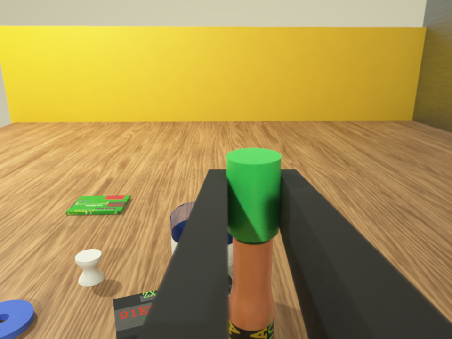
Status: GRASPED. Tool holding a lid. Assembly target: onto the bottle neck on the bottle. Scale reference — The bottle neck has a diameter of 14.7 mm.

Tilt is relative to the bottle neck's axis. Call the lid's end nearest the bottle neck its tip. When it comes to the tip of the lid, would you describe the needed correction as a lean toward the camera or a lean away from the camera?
Toward
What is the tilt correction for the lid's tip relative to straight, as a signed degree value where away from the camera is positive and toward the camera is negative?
-2°
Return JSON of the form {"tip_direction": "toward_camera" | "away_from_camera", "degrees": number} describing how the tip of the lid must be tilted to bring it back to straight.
{"tip_direction": "toward_camera", "degrees": 2}
